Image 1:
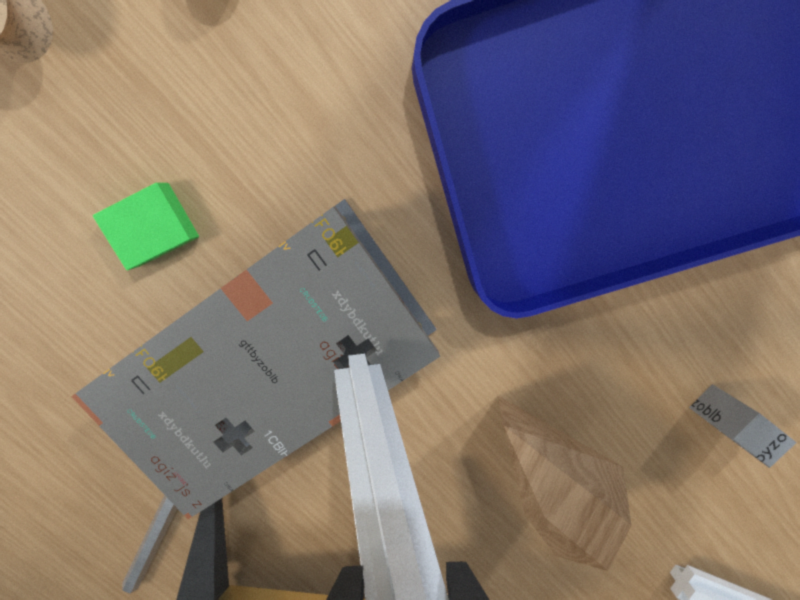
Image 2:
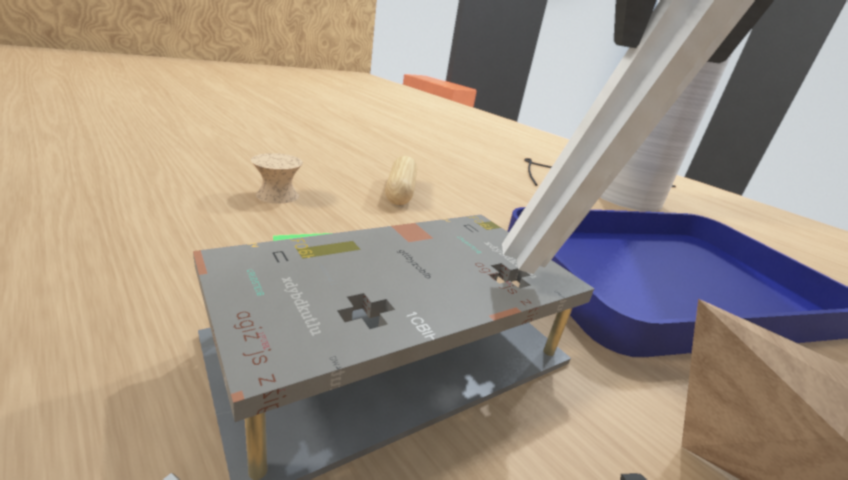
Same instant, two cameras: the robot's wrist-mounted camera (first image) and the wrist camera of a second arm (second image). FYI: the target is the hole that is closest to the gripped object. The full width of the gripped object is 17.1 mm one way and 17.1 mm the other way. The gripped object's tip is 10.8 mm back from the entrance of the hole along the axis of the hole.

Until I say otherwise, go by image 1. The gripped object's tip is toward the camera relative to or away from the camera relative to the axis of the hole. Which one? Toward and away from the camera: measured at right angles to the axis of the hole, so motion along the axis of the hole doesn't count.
away
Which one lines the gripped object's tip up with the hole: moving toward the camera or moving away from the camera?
toward
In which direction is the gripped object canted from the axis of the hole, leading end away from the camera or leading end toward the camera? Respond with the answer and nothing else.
toward
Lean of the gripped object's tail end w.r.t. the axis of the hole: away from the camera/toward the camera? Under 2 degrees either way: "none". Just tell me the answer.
away
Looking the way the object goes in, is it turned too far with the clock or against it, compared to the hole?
With it
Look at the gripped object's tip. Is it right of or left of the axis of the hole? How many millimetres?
right, 2.5 mm
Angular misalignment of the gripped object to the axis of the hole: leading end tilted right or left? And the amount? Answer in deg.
left, 14 degrees
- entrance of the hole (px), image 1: (355, 356)
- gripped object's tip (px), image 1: (357, 373)
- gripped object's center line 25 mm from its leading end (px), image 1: (367, 419)
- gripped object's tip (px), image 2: (523, 255)
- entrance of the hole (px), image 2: (510, 275)
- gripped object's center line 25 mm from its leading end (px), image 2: (558, 206)
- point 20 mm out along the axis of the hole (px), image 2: (523, 230)
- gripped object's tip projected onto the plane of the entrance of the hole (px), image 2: (516, 279)
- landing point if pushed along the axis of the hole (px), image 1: (359, 362)
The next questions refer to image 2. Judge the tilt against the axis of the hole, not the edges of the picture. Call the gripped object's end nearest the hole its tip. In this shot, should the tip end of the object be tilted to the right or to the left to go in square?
It should be tilted to the right.
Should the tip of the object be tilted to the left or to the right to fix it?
The tip should be tilted to the right.
